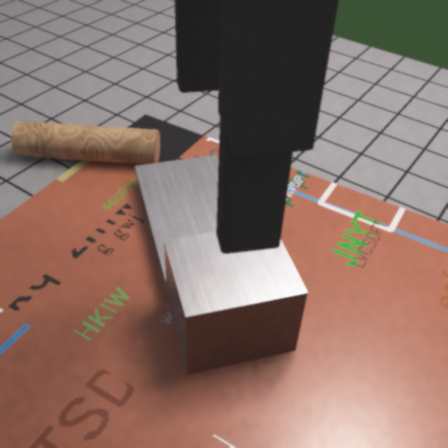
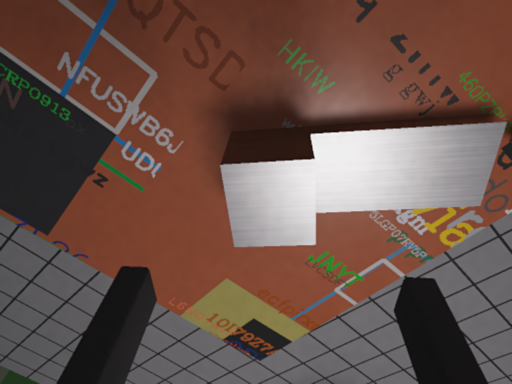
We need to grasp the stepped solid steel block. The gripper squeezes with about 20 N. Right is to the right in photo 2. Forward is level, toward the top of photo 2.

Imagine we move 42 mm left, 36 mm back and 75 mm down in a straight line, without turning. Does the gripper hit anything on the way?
Yes
